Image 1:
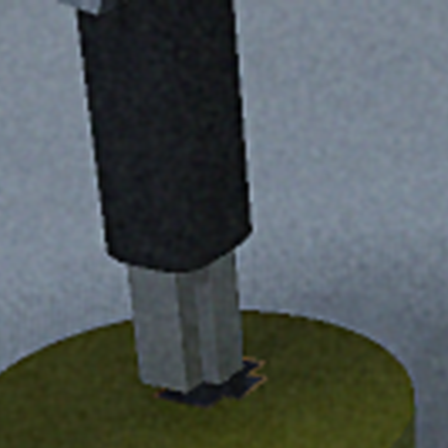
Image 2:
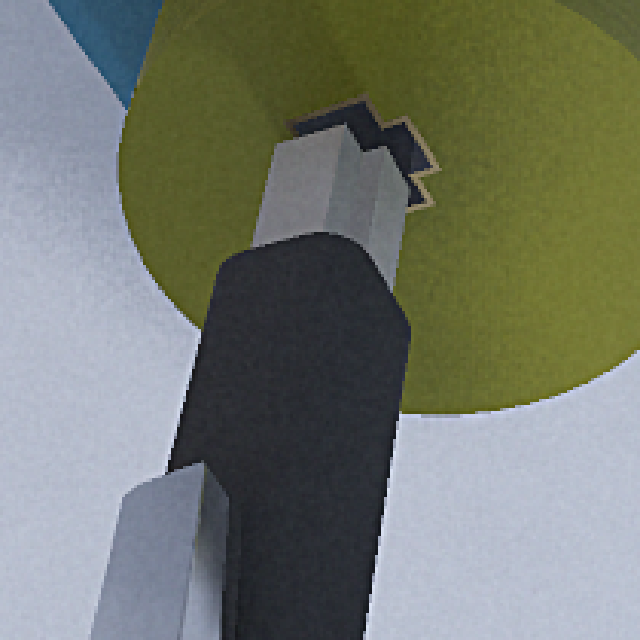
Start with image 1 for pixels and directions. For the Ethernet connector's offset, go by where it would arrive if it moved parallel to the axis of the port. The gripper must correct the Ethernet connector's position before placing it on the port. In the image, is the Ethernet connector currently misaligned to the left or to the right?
To the left
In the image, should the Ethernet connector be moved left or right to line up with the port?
Right
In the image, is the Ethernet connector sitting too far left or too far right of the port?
Left
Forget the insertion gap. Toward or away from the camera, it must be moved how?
Toward the camera
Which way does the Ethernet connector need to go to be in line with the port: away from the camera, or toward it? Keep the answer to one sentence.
It needs to go toward the camera.
